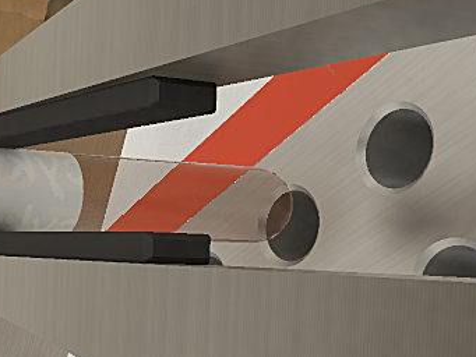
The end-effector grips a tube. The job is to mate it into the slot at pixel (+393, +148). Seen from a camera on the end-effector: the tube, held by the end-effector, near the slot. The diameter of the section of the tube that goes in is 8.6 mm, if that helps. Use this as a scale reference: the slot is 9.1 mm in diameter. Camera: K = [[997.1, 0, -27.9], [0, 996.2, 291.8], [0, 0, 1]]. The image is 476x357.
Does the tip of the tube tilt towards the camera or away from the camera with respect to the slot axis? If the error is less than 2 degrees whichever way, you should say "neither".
Towards
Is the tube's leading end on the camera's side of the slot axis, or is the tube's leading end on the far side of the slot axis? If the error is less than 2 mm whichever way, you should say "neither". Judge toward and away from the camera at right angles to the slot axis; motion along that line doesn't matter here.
Far side
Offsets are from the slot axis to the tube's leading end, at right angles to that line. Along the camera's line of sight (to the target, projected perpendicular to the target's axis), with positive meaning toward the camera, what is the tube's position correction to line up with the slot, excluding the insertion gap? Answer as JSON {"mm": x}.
{"mm": 5.4}
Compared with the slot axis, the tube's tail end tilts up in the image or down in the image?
Down
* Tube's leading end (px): (282,206)
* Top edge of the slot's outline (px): (401,107)
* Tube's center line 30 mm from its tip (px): (49,193)
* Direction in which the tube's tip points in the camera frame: [0.92, 0.01, 0.39]
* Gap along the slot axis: 0.0098 m
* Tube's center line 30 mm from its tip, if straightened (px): (62,184)
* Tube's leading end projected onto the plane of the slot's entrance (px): (343,213)
